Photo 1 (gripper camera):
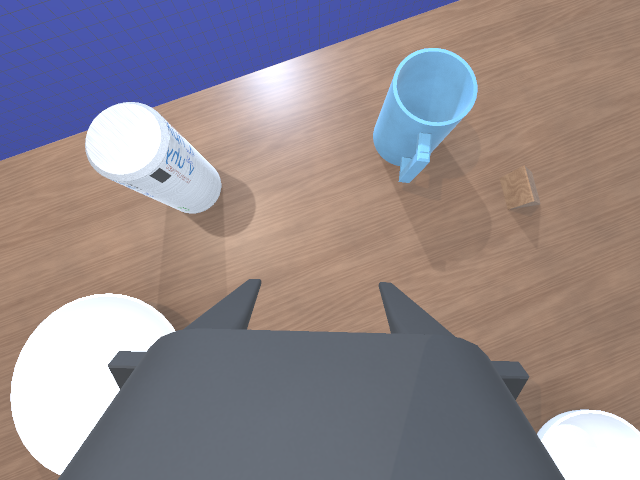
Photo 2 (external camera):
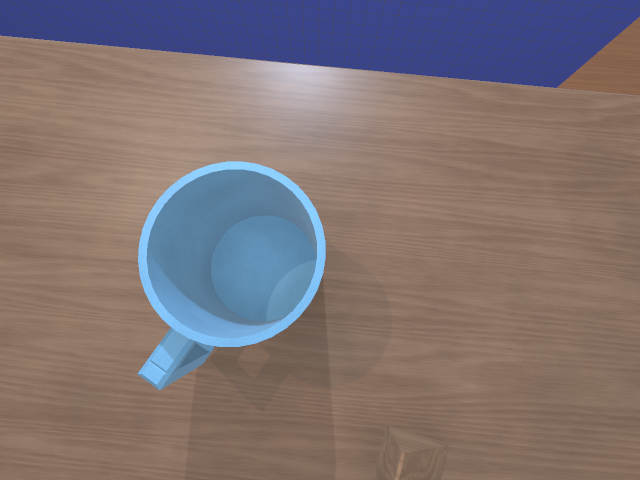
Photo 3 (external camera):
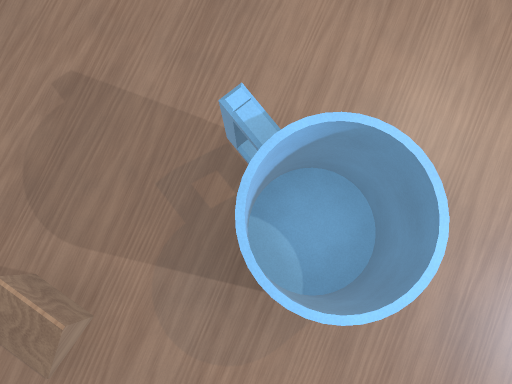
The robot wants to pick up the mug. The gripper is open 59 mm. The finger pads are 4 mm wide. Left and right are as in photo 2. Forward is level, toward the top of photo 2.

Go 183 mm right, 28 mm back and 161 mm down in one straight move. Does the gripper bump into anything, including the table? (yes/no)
no
